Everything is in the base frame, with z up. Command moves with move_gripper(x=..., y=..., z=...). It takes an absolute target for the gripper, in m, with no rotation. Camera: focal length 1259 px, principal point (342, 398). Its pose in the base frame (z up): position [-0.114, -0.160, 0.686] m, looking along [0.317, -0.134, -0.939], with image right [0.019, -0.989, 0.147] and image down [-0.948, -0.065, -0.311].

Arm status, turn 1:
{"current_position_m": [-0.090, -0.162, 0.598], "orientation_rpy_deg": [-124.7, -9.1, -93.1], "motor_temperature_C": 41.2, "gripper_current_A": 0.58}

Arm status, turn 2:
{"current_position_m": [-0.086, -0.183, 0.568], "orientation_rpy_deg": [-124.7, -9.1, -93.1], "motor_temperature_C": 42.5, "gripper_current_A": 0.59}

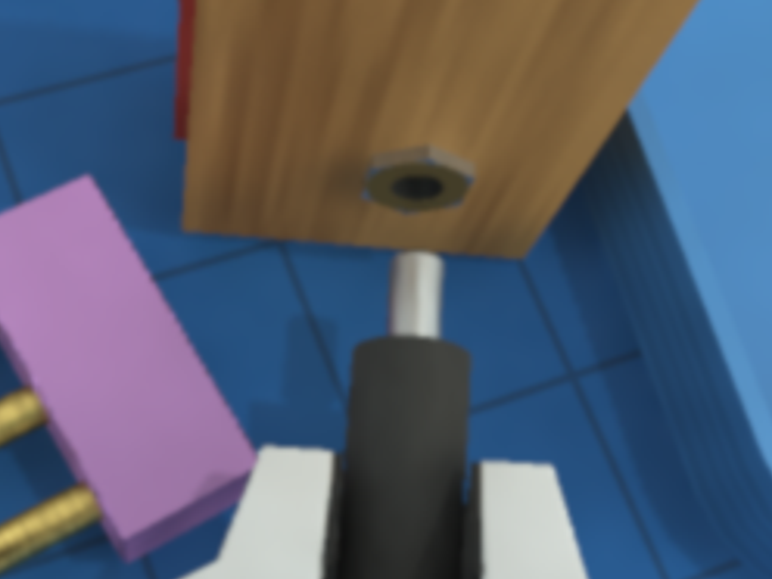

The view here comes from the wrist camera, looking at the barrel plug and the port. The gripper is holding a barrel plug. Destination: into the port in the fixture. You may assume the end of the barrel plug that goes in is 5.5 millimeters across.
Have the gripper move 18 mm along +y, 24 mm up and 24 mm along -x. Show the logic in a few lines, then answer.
Now at [-0.086, -0.183, 0.568]
Move by [-0.024, 0.018, 0.024]
x: -0.086 - 0.024 = -0.110
y: -0.183 + 0.018 = -0.165
z: 0.568 + 0.024 = 0.592
Final answer: move_gripper(x=-0.110, y=-0.165, z=0.592)
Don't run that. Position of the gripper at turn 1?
[-0.090, -0.162, 0.598]
